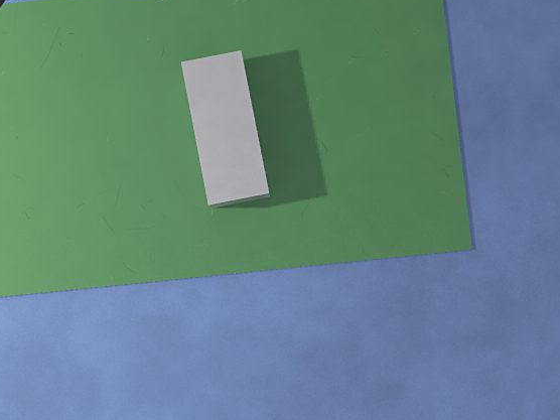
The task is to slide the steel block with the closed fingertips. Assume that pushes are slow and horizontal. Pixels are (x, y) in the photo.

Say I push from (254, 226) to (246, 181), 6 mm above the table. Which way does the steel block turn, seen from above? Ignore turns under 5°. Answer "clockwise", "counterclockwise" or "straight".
straight
